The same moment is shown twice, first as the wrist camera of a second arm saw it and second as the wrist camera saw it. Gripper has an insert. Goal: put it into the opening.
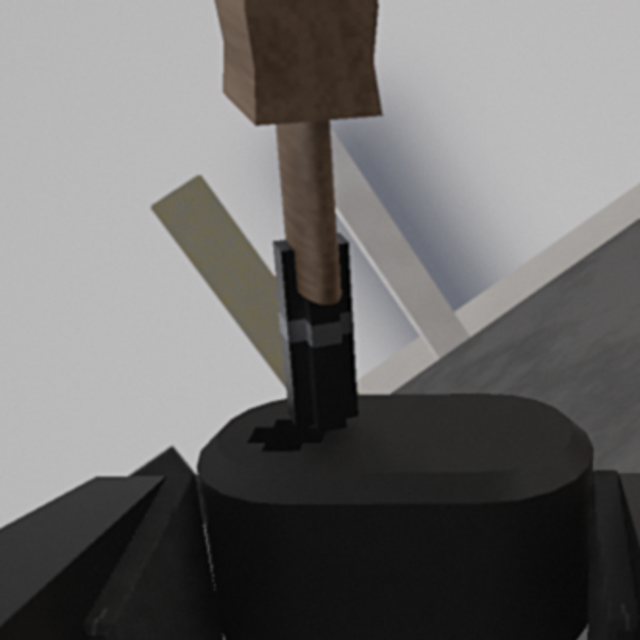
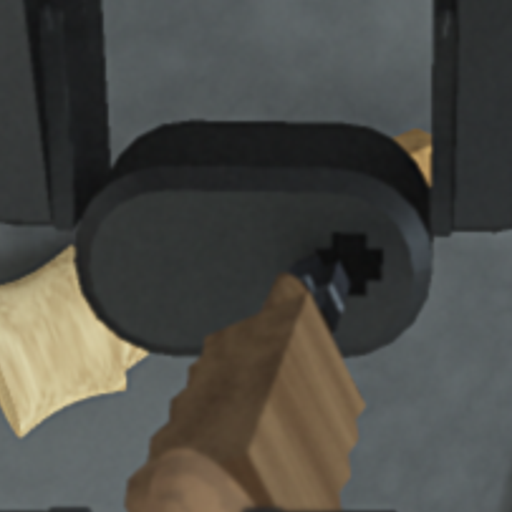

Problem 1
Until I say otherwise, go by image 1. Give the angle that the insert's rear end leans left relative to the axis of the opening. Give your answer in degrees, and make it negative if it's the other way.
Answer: -1

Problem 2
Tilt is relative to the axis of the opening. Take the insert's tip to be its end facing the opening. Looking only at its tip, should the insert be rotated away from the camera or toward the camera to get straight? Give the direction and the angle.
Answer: Toward the camera, 5°

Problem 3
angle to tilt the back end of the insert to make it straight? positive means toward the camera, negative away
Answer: -5°

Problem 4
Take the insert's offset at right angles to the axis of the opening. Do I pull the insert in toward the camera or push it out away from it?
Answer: Pull it in toward the camera, 1 mm.

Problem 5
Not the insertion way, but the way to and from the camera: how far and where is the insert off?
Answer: 1 mm too far from the camera

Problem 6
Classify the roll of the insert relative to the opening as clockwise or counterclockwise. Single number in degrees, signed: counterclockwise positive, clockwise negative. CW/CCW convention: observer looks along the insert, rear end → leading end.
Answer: +26

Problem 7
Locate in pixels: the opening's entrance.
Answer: (287, 434)

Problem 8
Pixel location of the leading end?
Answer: (323, 416)

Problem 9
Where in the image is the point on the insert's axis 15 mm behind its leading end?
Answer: (309, 222)

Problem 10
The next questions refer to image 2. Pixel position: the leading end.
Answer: (318, 283)

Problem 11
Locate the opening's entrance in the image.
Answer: (349, 264)

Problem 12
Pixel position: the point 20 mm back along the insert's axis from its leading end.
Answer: (290, 359)

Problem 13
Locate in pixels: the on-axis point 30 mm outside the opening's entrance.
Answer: (328, 416)

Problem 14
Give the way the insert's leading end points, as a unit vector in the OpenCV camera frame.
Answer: [0.03, -0.34, 0.94]

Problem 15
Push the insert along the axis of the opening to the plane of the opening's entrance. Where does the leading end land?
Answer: (318, 279)

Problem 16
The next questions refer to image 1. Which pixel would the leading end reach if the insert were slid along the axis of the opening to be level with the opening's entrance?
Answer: (324, 427)

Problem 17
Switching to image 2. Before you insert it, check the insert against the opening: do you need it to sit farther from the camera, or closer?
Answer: Closer
